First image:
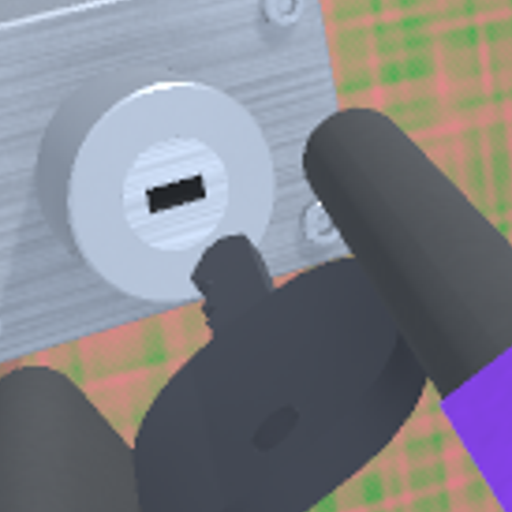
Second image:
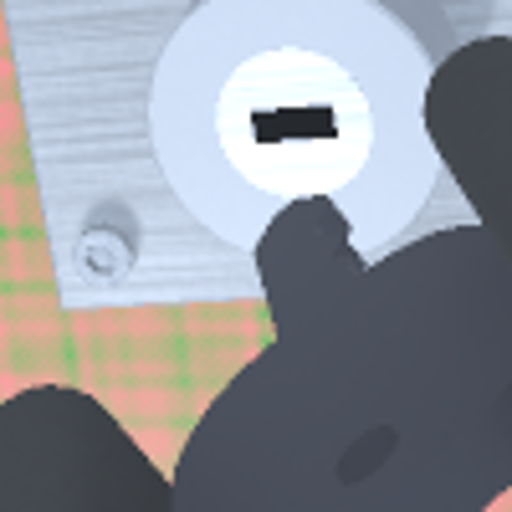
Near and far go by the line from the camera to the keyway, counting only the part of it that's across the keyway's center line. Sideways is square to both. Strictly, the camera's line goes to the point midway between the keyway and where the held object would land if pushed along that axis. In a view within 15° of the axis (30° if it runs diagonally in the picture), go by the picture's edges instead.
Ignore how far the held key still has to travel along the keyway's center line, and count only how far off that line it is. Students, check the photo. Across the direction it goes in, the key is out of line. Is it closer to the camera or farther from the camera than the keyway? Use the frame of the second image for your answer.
Closer
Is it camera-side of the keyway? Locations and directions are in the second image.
Yes.
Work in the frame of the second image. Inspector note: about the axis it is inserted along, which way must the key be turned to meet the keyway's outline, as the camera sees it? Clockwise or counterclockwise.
clockwise
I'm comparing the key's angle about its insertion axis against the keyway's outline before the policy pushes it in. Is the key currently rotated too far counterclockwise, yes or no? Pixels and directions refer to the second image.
Yes.
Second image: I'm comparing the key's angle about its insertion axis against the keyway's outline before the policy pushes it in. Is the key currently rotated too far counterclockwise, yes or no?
Yes.
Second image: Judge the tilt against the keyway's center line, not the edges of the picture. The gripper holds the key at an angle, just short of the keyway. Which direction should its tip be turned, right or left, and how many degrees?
Right, 13.5 degrees
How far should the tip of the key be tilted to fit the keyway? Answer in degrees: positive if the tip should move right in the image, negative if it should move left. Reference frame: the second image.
+13.5°
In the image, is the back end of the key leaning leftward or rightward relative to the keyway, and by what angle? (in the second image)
Rightward, 13.5°
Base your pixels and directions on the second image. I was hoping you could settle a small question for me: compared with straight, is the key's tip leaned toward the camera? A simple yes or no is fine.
No
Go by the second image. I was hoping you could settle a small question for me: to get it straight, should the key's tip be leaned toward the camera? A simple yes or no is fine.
Yes
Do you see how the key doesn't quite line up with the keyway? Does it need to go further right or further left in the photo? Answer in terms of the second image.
It needs to go further left.
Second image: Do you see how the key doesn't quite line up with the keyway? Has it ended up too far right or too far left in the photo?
It's ended up too far right.
